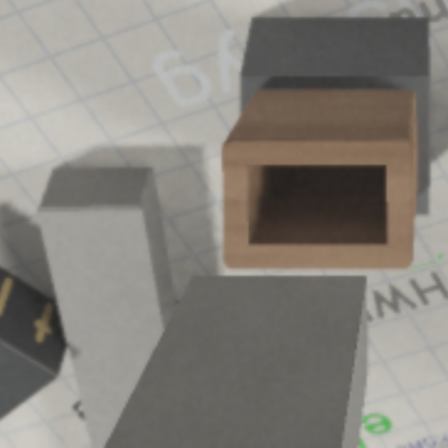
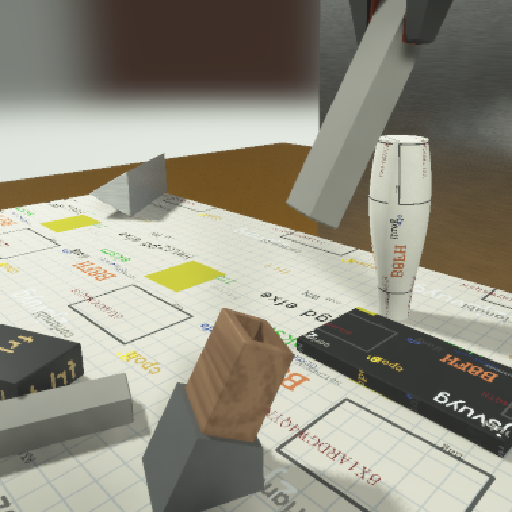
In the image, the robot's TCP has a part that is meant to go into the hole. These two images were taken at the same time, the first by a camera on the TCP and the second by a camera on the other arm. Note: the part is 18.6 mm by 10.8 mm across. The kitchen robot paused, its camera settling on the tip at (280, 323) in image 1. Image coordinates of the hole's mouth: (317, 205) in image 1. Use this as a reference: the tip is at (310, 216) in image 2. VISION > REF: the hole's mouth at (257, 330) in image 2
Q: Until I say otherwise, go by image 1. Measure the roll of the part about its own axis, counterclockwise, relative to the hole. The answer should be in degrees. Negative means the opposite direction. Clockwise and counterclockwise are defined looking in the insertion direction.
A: 0

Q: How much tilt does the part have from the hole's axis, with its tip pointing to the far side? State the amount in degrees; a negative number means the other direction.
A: 0
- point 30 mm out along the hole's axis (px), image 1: (293, 285)
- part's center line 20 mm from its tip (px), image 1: (254, 410)
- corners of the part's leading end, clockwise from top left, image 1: (198, 279), (362, 279), (362, 367), (199, 367)
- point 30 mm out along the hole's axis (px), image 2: (296, 247)
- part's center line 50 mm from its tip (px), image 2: (376, 75)
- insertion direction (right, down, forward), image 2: [-0.42, 0.91, 0.03]
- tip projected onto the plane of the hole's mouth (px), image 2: (256, 329)
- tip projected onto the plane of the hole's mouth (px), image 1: (315, 205)
